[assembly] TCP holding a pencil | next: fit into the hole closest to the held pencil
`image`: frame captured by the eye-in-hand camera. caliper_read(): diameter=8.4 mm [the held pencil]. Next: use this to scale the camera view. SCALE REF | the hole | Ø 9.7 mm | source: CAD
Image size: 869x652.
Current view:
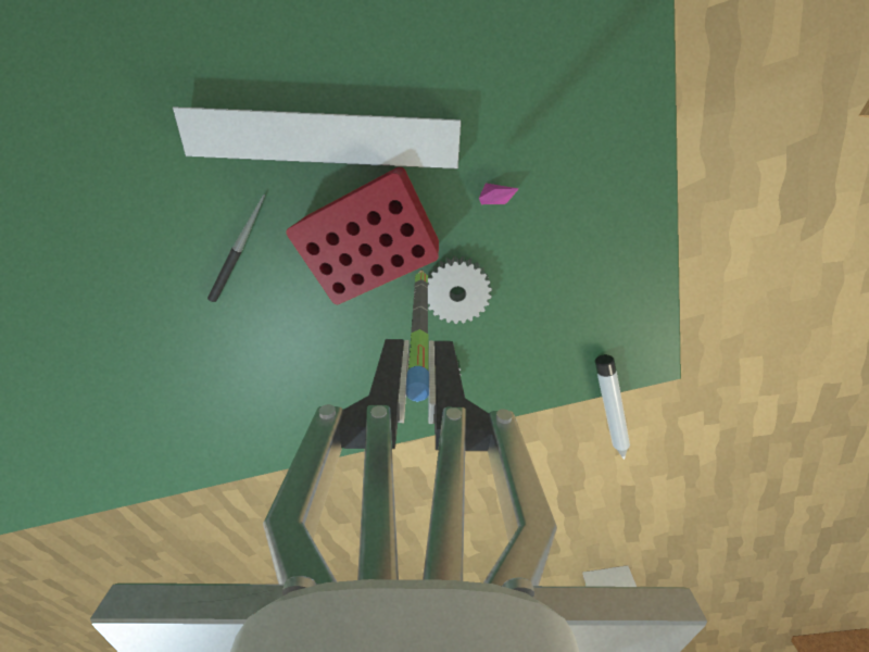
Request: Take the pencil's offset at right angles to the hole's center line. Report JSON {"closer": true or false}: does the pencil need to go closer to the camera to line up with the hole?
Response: {"closer": false}
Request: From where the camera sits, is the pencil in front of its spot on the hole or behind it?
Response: in front
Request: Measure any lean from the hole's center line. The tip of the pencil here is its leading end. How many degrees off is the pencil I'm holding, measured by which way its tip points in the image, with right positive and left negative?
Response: -2°
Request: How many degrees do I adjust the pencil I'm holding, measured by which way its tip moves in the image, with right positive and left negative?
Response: 2°
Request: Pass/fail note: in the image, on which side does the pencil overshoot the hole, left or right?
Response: Right
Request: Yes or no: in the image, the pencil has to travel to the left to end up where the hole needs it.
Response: Yes
